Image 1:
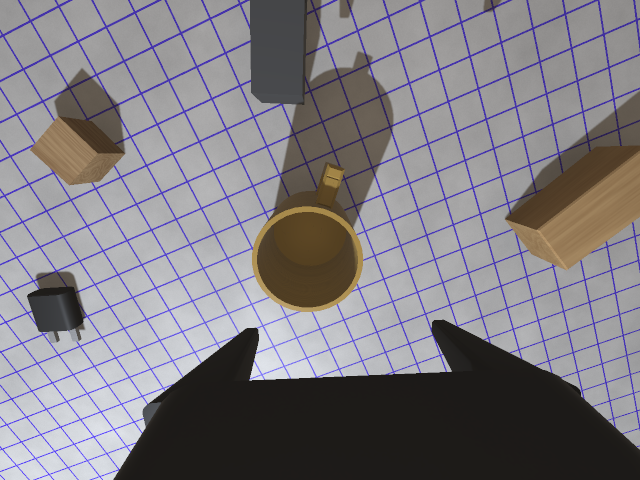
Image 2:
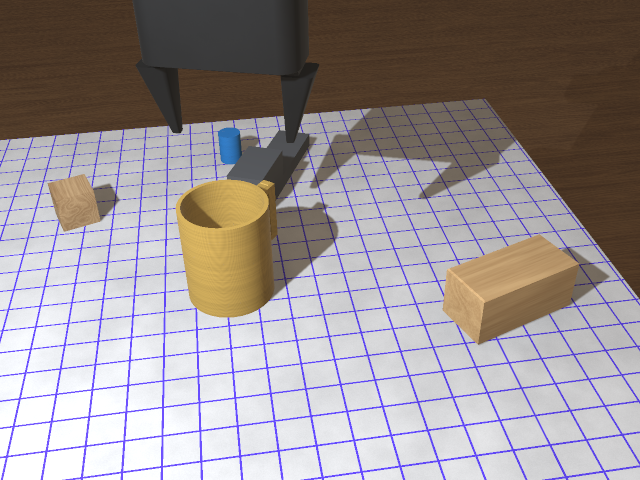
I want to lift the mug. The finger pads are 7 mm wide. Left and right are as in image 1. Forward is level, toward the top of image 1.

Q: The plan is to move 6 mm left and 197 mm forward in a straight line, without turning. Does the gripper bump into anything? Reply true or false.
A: false
